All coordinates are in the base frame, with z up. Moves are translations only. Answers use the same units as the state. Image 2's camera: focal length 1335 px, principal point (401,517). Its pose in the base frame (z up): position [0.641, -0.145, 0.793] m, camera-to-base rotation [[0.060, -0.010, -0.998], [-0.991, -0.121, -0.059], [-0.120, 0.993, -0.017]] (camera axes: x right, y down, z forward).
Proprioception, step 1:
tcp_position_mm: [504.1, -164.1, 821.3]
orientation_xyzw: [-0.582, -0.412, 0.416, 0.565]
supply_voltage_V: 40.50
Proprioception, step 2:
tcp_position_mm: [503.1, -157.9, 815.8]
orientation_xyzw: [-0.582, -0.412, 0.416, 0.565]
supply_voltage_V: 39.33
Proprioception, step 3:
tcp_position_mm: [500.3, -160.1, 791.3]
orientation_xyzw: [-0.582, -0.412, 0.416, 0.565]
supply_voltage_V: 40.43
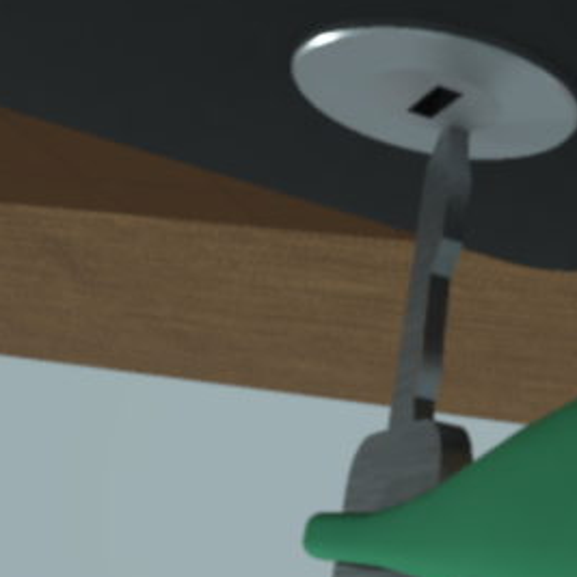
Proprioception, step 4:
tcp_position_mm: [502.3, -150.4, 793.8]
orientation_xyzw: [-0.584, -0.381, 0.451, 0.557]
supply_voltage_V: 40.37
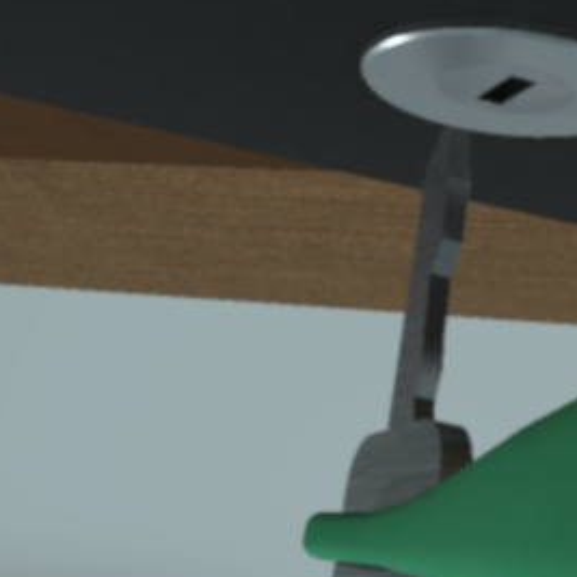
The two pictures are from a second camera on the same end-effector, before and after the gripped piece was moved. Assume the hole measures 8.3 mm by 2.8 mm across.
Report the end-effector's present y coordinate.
-150.4 mm
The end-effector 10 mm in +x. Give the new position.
[512.3, -150.4, 793.8]
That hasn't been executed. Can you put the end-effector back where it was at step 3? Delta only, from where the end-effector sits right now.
[-2.0, -9.7, -2.5]
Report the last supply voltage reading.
40.37 V
